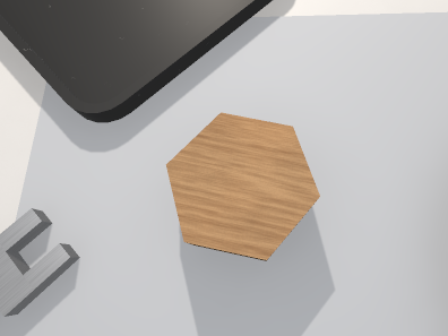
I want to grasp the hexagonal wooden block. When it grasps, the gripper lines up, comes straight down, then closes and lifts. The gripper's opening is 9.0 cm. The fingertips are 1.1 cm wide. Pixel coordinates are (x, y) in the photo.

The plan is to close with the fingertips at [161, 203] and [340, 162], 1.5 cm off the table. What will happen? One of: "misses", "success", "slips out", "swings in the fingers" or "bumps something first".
success
